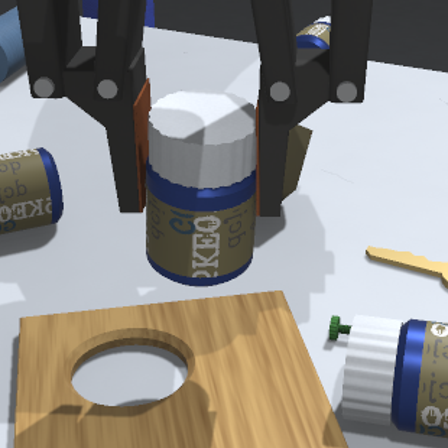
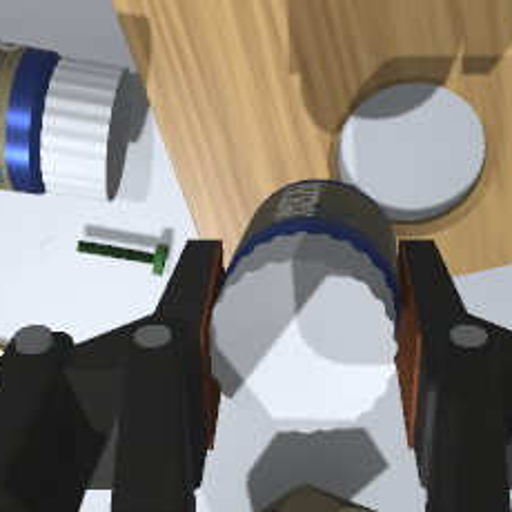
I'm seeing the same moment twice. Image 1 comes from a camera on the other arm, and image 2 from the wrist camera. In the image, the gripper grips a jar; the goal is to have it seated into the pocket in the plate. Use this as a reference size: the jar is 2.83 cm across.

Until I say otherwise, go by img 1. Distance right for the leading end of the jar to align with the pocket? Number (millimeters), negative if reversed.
-20.5
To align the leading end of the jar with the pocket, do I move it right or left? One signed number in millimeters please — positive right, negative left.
-20.5
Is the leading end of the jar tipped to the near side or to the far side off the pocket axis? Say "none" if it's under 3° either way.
Far side
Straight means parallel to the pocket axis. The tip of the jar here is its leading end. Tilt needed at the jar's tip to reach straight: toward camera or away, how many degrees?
Toward, 9.2°
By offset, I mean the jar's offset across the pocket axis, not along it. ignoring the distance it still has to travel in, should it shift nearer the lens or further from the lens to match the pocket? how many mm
nearer the lens, 1.5 mm
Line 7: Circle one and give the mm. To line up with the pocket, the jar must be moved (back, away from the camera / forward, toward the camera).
Forward, toward the camera, 1.5 mm
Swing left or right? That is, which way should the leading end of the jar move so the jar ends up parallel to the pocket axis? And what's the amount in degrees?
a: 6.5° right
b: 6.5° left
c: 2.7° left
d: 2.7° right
d
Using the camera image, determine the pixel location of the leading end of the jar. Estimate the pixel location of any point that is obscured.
[199, 257]
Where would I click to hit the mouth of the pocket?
[129, 364]
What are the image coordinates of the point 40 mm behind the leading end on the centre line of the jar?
[204, 127]
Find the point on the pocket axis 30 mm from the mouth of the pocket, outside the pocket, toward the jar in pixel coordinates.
[122, 270]
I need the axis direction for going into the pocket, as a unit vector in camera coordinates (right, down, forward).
[0.02, 0.90, 0.43]
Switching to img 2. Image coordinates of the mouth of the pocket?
[412, 160]
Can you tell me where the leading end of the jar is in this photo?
[320, 250]
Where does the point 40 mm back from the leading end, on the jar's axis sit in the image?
[302, 340]
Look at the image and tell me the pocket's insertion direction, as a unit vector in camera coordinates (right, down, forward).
[0.00, -0.53, 0.85]
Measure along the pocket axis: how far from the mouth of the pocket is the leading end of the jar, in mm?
31.8 mm
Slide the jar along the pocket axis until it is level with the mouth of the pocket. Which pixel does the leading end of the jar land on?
[319, 183]
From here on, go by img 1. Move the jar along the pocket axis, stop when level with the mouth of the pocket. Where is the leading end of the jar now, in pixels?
[202, 356]
